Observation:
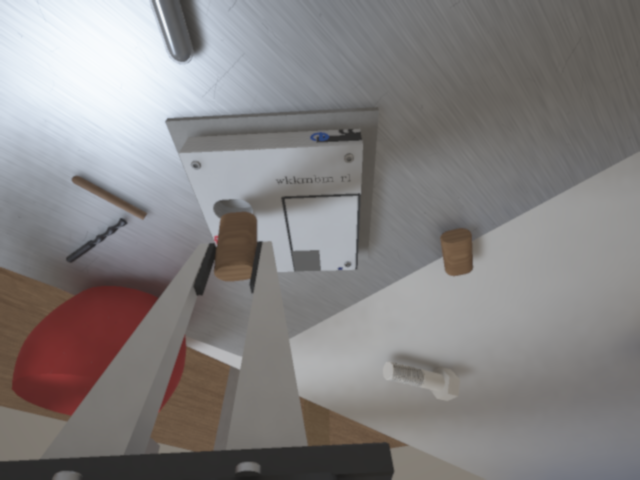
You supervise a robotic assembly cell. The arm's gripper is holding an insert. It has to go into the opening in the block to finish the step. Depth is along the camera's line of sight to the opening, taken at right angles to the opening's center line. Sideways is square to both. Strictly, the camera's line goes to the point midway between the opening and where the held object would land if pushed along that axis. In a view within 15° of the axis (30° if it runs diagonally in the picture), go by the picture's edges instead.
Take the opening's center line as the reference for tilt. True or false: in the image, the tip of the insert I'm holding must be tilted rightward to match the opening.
True

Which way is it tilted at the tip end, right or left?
left

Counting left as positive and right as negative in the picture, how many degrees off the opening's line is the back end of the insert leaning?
-7°

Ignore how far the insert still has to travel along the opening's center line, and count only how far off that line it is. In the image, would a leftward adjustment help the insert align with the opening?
Yes

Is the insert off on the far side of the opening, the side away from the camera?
No
